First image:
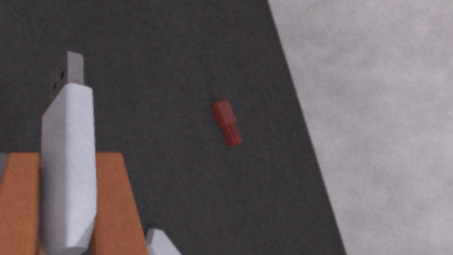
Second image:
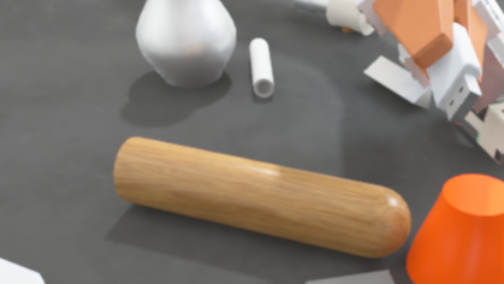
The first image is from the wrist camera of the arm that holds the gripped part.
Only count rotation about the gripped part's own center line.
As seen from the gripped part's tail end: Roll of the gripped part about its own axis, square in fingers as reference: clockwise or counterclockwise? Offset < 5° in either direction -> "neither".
clockwise
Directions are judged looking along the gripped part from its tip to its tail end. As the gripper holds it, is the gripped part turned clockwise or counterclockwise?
counterclockwise
